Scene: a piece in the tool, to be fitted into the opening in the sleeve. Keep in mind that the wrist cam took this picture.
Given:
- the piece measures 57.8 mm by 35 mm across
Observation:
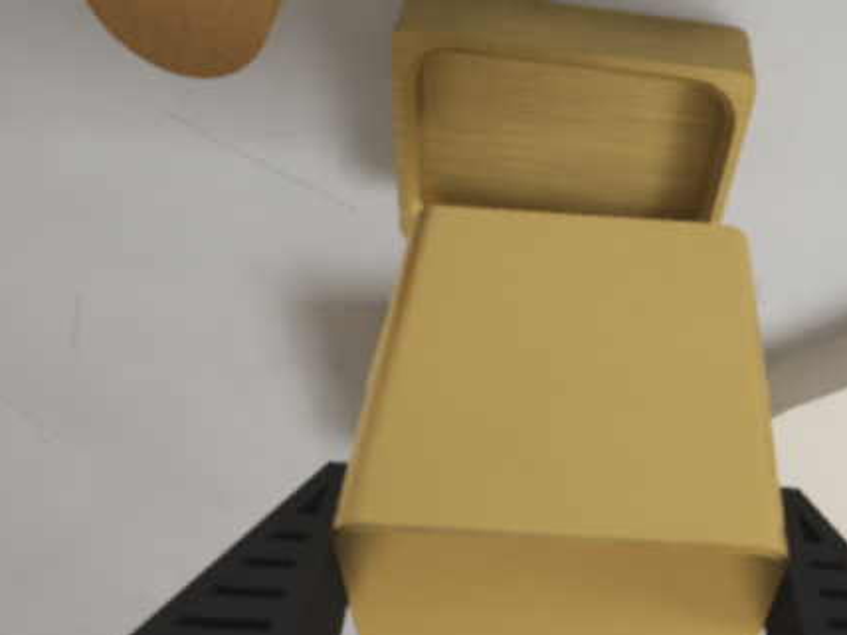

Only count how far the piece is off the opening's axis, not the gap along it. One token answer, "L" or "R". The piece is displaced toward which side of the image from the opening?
R
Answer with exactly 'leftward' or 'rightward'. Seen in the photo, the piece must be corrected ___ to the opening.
leftward
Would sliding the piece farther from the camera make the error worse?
No
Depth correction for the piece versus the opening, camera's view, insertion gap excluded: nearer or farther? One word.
farther
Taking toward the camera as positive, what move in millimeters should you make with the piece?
-3 mm
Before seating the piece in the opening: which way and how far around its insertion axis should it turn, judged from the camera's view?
clockwise 4°
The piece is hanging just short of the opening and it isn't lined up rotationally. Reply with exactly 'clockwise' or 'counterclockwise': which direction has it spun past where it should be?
counterclockwise
